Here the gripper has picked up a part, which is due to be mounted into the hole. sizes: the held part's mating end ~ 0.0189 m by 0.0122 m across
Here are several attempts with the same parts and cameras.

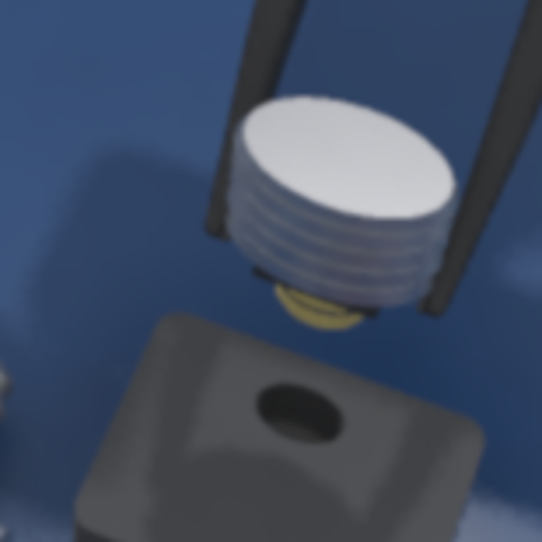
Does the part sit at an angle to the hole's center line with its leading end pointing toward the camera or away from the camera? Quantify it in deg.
0°
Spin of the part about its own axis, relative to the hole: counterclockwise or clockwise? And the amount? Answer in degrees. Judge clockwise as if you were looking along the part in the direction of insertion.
0°
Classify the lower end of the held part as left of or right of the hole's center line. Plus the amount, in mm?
0 mm
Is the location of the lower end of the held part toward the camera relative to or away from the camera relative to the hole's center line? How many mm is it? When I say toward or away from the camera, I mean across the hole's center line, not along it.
0 mm
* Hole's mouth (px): (299, 413)
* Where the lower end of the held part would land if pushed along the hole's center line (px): (299, 413)
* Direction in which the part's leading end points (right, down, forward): [-0.04, 0.62, 0.78]

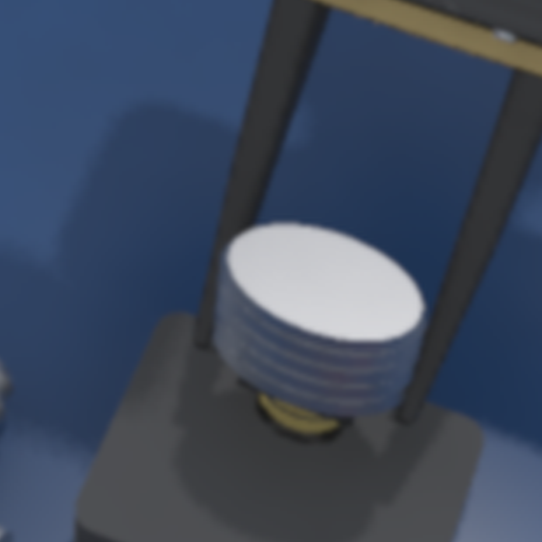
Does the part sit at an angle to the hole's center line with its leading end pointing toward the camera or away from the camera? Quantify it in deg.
0°
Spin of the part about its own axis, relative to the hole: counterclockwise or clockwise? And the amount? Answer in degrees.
0°
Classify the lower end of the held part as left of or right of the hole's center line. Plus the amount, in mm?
0 mm
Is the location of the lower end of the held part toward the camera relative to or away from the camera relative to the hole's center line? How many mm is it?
0 mm
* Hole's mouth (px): (299, 413)
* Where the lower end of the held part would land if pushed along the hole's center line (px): (299, 413)
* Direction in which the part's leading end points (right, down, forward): [-0.04, 0.62, 0.78]

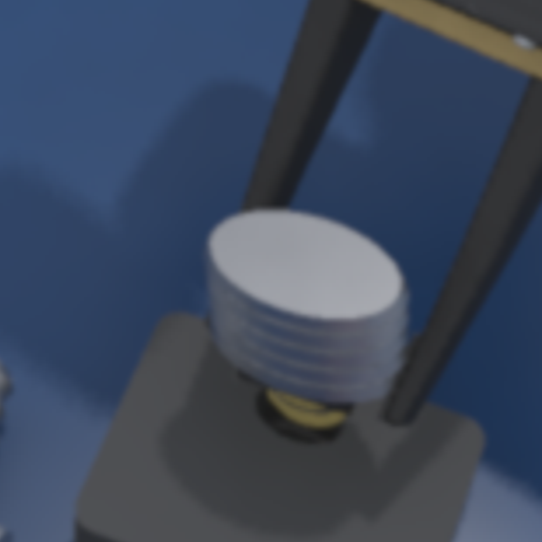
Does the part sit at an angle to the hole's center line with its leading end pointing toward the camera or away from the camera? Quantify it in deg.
Toward, 2°
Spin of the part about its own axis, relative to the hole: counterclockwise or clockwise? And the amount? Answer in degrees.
Clockwise, 2°
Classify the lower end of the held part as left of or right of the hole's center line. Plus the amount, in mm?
Right, 2 mm
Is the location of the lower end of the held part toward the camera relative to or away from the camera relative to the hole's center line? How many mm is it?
Away, 1 mm
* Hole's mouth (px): (299, 413)
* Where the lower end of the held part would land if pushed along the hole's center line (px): (308, 411)
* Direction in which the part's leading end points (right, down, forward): [0.07, 0.66, 0.75]

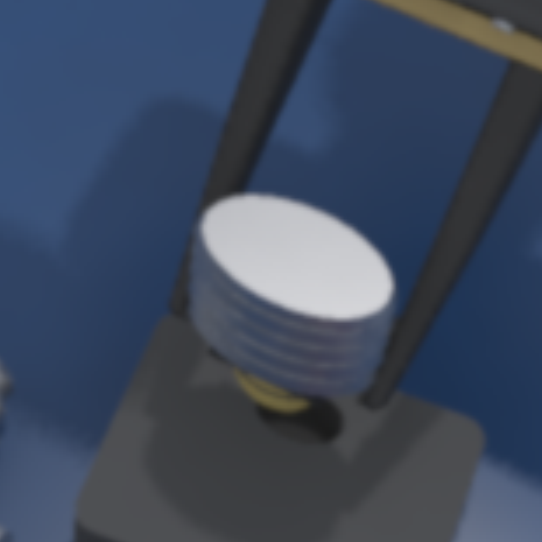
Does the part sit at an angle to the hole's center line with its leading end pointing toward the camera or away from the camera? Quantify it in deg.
0°
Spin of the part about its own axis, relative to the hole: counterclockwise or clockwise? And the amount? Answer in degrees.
Clockwise, 6°
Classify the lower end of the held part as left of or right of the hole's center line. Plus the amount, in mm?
Left, 6 mm
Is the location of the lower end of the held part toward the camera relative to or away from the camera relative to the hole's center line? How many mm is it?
Away, 1 mm
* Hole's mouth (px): (299, 413)
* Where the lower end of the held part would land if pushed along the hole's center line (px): (271, 404)
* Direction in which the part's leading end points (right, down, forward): [-0.04, 0.62, 0.78]
